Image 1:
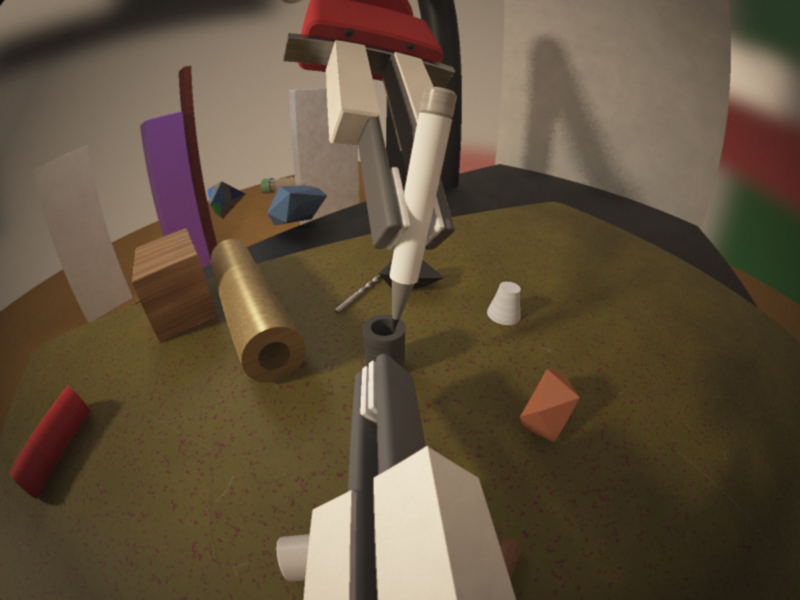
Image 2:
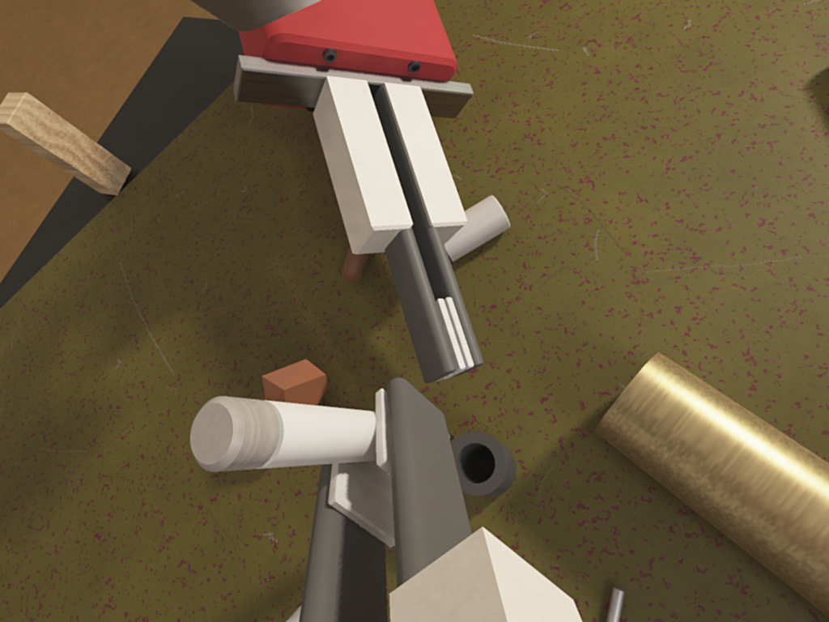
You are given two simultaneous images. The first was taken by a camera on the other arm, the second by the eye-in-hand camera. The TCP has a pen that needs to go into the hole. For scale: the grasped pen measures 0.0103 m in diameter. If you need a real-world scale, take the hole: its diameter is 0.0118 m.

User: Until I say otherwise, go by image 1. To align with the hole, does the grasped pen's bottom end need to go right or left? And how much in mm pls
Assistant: left, 4 mm

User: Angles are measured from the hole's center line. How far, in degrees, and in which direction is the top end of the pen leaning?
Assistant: 9° to the right

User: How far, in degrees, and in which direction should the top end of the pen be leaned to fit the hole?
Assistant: 9° to the left

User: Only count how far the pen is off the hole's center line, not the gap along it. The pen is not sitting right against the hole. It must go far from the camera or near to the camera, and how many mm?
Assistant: Far from the camera, by 8 mm.

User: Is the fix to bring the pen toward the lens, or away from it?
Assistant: Away from the lens, 8 mm.

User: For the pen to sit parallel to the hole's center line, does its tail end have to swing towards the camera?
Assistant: yes

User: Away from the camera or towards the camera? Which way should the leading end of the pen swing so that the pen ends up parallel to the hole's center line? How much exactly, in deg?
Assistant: away, 4°
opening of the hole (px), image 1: [384, 327]
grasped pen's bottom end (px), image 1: [393, 329]
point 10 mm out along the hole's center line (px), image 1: [383, 308]
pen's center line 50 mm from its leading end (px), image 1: [417, 206]
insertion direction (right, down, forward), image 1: [-0.02, 0.82, 0.57]
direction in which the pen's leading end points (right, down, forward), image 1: [-0.17, 0.85, 0.50]
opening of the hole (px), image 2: [475, 463]
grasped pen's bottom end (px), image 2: [452, 437]
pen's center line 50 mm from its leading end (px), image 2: [363, 435]
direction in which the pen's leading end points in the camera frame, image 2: [0.45, 0.24, 0.86]
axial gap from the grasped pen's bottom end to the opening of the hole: 5 mm
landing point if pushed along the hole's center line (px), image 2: [456, 439]
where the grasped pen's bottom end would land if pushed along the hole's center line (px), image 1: [393, 339]
